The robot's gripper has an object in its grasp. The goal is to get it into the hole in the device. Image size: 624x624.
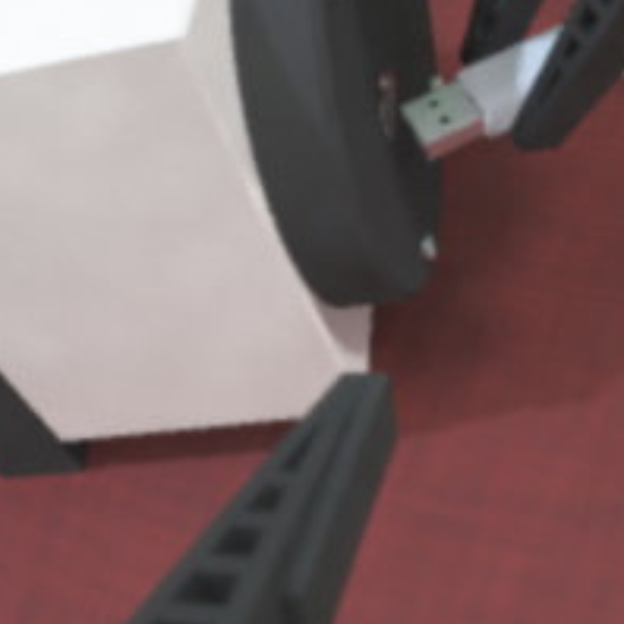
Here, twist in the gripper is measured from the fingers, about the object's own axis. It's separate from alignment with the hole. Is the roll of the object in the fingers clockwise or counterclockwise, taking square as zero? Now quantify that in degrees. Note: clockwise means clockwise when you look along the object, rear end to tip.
clockwise, 13°

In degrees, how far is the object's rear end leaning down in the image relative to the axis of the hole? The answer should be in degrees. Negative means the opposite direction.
-18

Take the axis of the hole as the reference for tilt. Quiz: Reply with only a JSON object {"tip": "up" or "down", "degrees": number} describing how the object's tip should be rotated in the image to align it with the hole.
{"tip": "up", "degrees": 18}

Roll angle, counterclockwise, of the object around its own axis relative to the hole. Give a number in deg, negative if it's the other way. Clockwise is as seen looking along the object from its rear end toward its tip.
-2

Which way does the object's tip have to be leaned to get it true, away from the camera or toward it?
Away

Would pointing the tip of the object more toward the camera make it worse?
Yes

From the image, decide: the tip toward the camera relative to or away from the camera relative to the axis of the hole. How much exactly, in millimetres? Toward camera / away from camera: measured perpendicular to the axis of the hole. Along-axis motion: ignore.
Can't tell exactly from this view: probably between 3.0 mm away and 14.0 mm away. A closer look or another angle would help.

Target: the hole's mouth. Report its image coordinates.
(389, 102)

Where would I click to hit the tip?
(414, 134)

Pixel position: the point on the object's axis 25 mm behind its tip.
(534, 76)

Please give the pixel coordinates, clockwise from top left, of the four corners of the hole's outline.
(388, 69), (394, 88), (389, 136), (383, 117)

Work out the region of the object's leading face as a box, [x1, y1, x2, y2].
[399, 107, 429, 161]

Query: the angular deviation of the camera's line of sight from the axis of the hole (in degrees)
78°

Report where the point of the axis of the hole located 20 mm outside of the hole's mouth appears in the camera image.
(498, 88)

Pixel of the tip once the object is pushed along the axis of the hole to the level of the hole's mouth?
(400, 136)
